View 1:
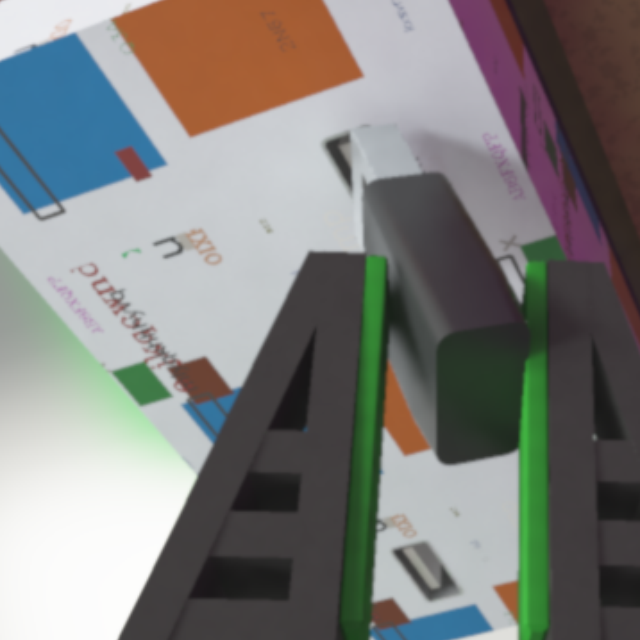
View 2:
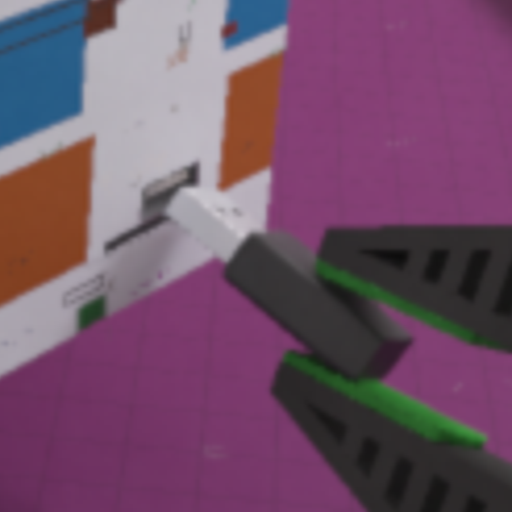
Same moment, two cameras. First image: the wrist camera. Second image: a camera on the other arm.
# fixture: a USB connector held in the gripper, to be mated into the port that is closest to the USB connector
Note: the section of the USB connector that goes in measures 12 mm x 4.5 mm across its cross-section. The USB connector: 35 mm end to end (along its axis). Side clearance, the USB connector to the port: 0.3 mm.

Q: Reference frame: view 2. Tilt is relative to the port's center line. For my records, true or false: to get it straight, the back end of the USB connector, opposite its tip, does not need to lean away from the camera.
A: True
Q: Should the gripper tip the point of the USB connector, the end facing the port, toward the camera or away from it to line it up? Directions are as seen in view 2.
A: Away from it
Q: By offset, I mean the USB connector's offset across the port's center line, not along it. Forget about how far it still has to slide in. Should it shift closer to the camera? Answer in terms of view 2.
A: Yes
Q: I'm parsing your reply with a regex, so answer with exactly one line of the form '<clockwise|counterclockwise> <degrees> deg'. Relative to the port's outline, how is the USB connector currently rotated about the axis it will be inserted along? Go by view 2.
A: clockwise 24.4 deg
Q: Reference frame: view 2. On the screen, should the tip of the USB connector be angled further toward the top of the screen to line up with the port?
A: No
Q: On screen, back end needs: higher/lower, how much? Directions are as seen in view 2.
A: Higher, 16.6°
